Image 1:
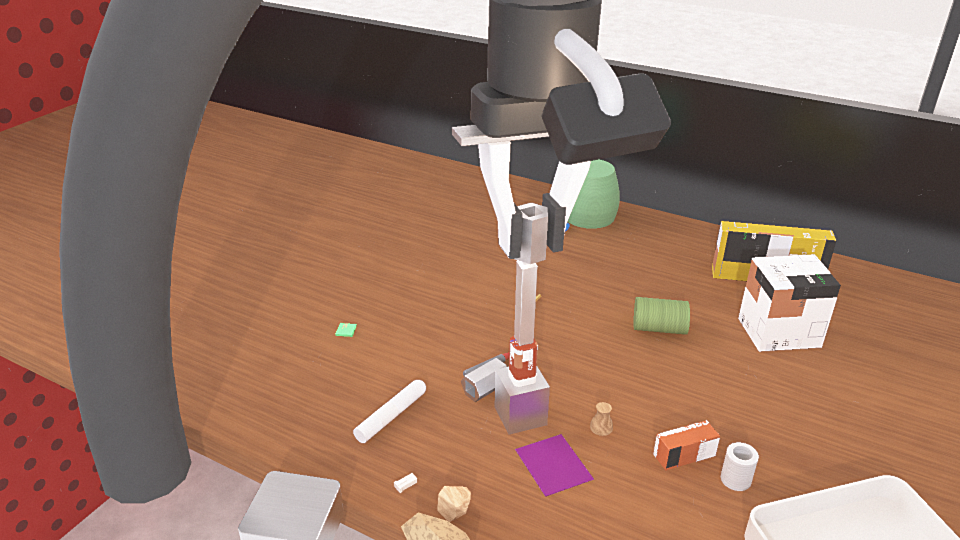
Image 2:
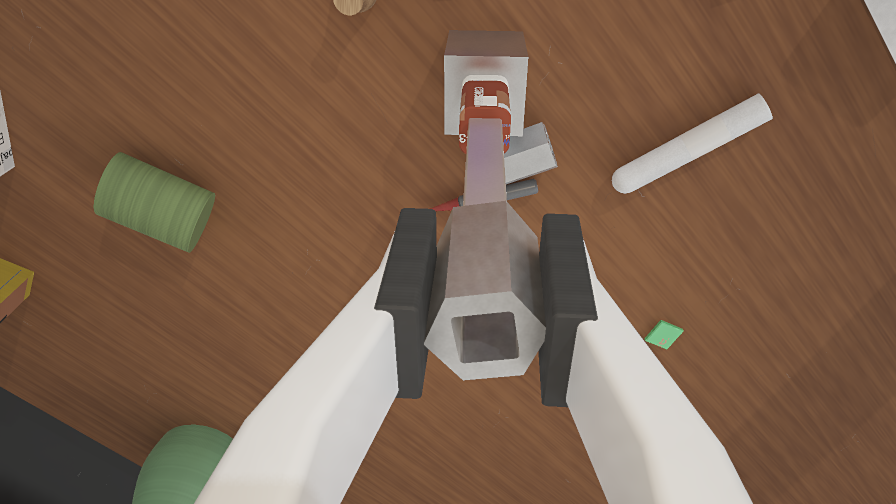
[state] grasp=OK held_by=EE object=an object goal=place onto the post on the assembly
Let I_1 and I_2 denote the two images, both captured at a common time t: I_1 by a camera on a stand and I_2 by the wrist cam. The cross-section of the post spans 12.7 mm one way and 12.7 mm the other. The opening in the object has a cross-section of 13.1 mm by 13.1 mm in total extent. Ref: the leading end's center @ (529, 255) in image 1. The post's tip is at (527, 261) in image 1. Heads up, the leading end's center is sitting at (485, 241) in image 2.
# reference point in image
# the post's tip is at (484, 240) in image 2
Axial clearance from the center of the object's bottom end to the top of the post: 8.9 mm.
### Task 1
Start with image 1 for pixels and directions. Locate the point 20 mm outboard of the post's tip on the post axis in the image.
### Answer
(528, 239)

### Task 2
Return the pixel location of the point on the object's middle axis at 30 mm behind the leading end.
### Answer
(531, 220)

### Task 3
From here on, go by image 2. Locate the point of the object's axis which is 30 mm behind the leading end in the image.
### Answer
(485, 315)

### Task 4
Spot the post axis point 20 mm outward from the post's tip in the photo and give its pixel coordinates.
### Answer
(484, 283)

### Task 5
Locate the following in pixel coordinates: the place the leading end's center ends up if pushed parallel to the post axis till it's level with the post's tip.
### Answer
(485, 224)

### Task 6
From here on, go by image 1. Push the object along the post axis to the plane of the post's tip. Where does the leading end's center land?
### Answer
(529, 264)

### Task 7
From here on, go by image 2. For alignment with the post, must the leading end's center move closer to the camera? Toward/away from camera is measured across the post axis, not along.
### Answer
No

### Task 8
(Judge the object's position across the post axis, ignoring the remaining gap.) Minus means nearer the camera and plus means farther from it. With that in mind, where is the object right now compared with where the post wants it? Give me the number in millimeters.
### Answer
-5.2 mm

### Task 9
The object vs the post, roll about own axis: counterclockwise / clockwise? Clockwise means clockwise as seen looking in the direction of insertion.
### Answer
Counterclockwise
